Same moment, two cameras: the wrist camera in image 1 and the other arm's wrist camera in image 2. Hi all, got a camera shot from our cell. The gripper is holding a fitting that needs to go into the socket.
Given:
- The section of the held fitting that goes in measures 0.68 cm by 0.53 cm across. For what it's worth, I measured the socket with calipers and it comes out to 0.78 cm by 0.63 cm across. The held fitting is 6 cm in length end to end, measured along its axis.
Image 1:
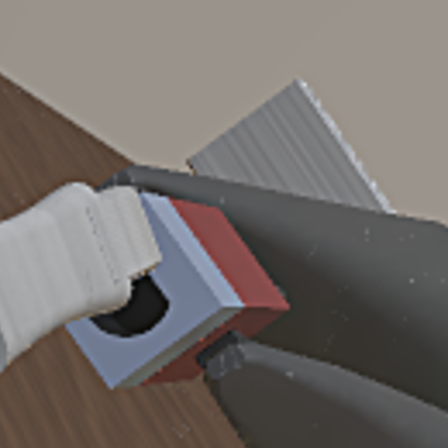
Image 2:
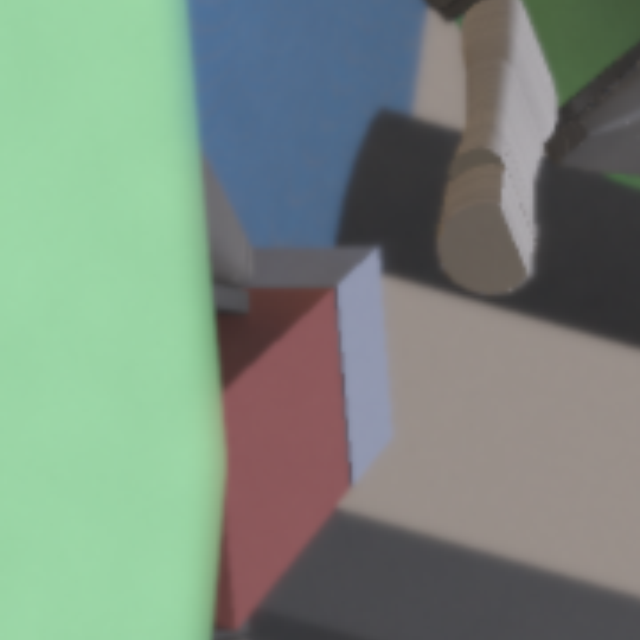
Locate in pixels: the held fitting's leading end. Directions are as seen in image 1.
(126, 231)
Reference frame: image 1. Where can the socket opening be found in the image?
(125, 290)
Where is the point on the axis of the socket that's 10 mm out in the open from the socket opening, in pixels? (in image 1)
(96, 289)
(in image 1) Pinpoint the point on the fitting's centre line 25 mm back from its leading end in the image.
(10, 284)
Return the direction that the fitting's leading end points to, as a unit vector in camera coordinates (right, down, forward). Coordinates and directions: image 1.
[0.12, -0.19, 0.98]
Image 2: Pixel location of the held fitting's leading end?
(488, 249)
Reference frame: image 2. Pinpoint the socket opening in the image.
(287, 342)
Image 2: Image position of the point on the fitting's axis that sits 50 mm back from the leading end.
(510, 64)
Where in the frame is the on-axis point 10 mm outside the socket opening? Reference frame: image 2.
(330, 302)
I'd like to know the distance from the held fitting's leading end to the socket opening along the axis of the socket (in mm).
24 mm
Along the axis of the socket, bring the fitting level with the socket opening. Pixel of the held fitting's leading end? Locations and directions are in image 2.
(405, 341)
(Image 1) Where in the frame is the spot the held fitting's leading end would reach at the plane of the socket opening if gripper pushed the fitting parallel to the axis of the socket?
(194, 241)
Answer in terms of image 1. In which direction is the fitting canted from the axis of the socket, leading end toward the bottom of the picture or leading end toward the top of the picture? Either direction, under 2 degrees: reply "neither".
up
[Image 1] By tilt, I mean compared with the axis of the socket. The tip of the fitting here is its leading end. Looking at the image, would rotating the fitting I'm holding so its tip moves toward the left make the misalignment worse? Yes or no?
No
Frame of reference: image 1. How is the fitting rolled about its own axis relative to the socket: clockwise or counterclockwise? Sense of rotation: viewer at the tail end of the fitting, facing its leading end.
clockwise
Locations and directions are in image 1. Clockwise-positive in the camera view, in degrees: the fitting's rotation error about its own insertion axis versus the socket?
17.1°
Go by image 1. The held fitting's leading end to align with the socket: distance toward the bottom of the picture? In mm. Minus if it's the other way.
4
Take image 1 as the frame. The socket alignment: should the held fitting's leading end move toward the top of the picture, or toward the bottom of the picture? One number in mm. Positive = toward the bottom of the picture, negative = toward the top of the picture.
4
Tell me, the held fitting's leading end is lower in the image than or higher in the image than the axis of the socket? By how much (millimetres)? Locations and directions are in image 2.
0 mm
